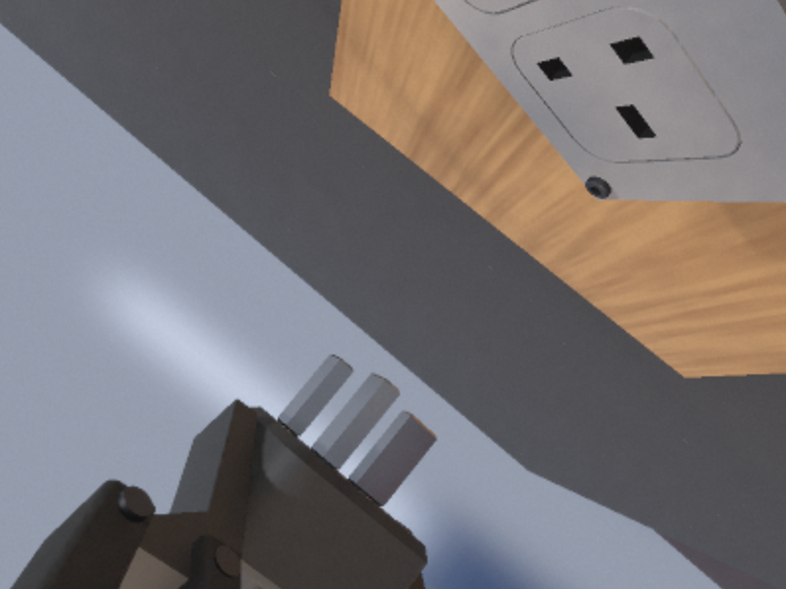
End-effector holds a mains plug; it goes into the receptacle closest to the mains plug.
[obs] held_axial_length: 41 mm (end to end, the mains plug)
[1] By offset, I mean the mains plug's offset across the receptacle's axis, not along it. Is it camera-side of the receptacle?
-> No.
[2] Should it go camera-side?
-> Yes.
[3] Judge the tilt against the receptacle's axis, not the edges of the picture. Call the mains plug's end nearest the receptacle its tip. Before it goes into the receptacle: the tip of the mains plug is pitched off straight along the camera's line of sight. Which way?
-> Away from the lens
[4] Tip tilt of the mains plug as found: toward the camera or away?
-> As found, the tip is tilted 2° away from the camera.
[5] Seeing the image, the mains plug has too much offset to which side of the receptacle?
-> The right
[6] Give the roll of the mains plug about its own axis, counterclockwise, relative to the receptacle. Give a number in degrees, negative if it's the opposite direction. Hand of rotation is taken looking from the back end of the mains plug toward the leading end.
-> +3
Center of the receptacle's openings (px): x=616, y=95
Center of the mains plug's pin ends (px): x=396, y=400
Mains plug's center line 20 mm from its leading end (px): x=331, y=480
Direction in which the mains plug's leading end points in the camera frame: [0.64, -0.76, 0.11]
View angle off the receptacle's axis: 58°
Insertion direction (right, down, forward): [0.63, -0.77, 0.08]
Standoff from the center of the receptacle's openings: 76.5 mm
